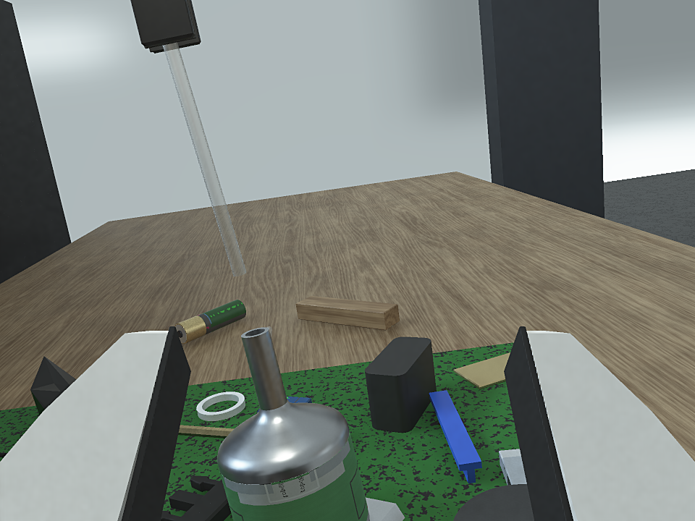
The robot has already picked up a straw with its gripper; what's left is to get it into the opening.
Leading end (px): (240, 274)
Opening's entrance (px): (255, 332)
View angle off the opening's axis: 75°
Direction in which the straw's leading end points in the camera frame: [0.24, 0.94, 0.24]
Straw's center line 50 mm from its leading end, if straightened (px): (207, 147)

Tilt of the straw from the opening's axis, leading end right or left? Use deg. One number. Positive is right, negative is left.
+2

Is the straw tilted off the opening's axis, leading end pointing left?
No
